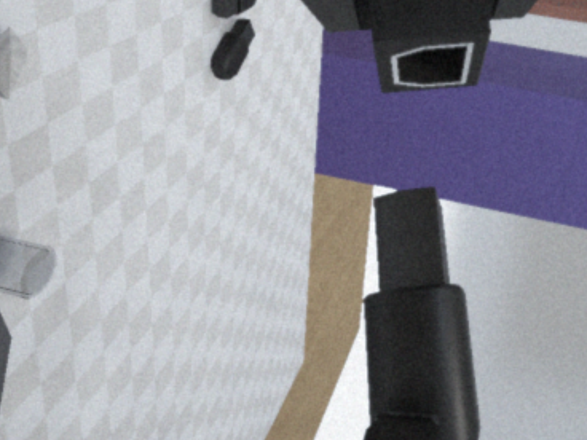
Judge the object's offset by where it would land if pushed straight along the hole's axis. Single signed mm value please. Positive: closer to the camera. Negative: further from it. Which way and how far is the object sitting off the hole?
-10.0
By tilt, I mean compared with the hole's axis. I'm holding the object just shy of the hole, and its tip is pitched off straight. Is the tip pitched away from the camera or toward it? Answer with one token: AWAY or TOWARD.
AWAY
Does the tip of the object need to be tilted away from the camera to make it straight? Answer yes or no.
no
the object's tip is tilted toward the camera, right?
no
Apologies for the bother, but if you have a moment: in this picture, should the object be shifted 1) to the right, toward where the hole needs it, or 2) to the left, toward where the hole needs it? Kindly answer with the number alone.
1
